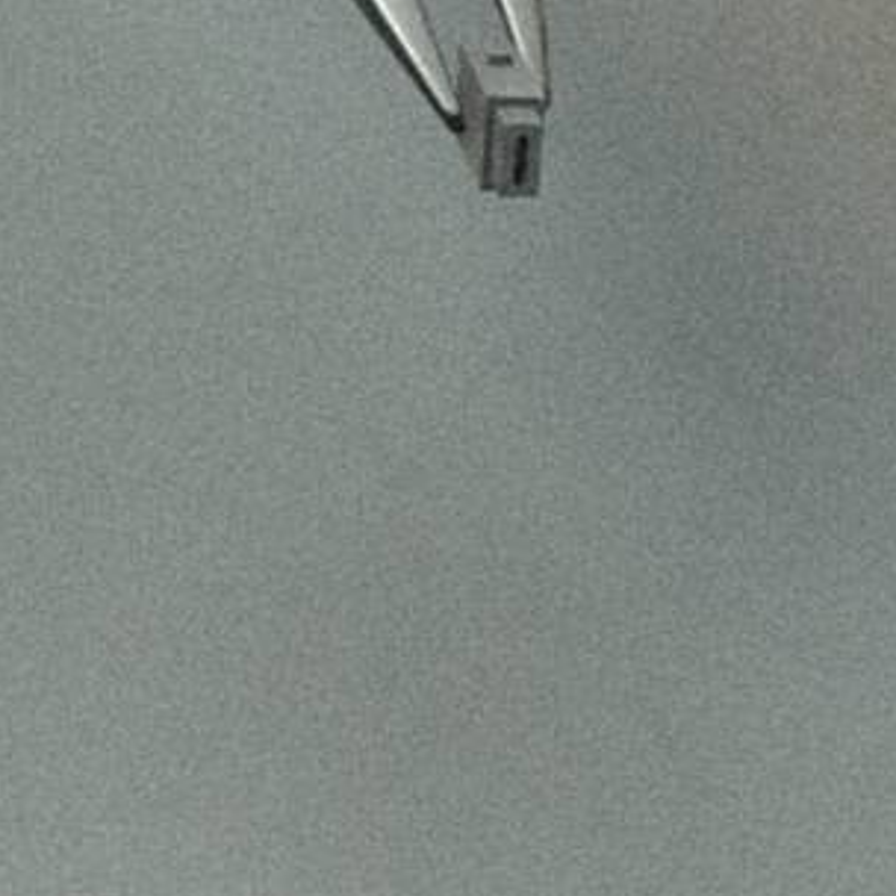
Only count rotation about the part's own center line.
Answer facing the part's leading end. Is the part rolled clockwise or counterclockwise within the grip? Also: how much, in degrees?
19° clockwise
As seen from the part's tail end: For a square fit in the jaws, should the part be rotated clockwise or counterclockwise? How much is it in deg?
19° clockwise
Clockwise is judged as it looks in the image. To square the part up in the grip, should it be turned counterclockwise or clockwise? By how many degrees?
19° counterclockwise
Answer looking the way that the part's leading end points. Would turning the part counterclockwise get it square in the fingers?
No
